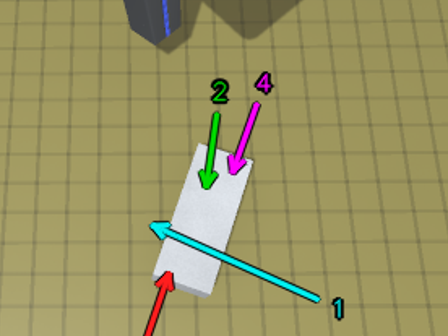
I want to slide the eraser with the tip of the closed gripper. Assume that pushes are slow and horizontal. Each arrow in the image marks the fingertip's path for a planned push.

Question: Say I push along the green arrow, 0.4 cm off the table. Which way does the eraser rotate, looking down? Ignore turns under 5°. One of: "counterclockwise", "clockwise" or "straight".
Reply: straight
